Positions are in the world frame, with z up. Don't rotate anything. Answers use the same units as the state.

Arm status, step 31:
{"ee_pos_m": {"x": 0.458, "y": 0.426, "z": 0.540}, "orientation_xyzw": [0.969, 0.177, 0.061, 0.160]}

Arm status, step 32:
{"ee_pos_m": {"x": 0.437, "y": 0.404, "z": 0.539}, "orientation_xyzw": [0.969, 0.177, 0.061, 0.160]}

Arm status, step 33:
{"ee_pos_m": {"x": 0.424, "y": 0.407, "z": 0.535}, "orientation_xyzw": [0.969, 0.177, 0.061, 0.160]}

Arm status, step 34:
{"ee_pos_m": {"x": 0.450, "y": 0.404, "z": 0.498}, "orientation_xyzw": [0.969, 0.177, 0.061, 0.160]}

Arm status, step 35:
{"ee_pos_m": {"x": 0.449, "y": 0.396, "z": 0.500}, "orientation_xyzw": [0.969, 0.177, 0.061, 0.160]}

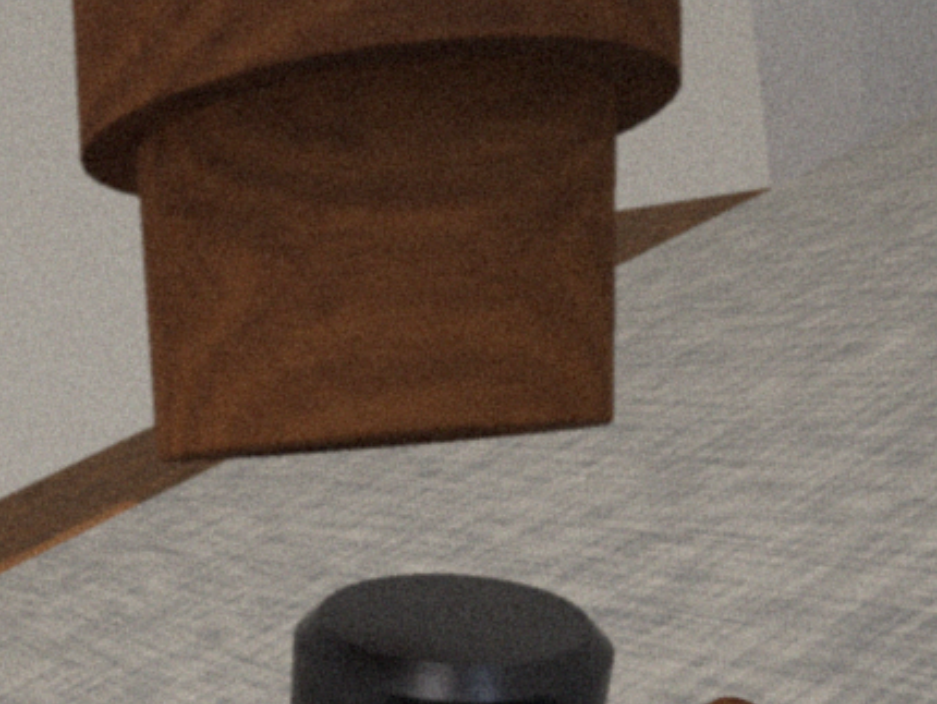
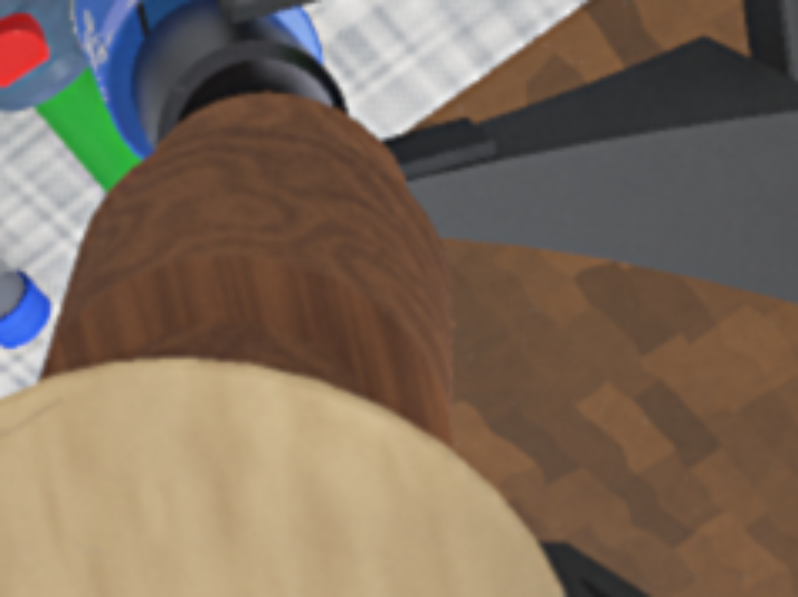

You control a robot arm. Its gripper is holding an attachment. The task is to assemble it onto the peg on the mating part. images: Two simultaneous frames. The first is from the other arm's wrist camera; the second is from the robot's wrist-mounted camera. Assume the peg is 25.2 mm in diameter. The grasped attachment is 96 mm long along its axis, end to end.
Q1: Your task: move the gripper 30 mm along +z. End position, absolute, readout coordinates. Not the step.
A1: {"x": 0.449, "y": 0.396, "z": 0.530}
